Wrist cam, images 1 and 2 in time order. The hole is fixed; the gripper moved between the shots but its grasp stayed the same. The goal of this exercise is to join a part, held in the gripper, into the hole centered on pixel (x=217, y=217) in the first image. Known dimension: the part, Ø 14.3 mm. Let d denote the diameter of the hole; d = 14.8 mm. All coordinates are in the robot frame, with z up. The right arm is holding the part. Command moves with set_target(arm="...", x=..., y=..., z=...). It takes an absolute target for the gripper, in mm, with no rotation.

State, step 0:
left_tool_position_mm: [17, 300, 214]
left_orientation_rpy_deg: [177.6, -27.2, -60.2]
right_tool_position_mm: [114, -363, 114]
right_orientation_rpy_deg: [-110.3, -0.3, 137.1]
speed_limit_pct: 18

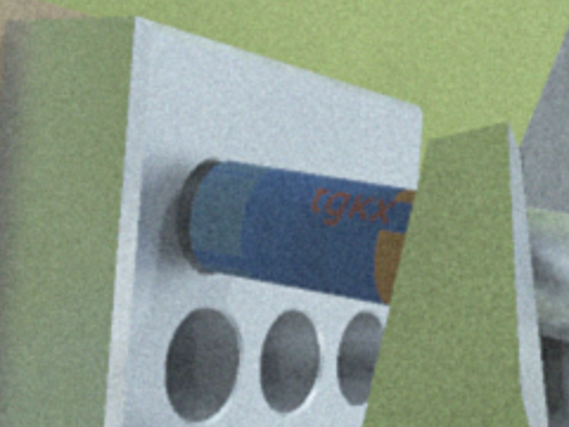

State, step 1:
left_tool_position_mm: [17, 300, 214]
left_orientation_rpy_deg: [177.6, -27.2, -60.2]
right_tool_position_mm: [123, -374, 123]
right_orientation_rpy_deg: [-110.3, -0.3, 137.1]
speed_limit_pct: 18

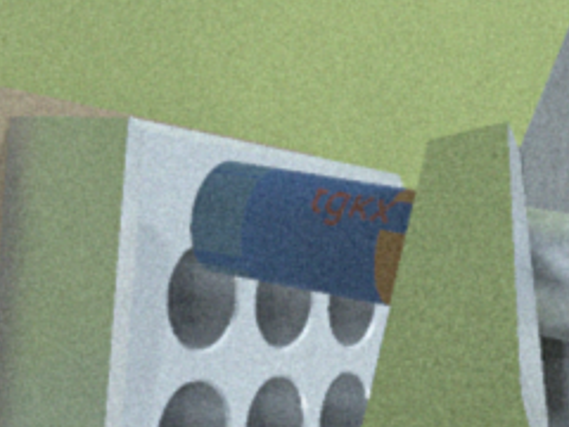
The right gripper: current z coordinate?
123
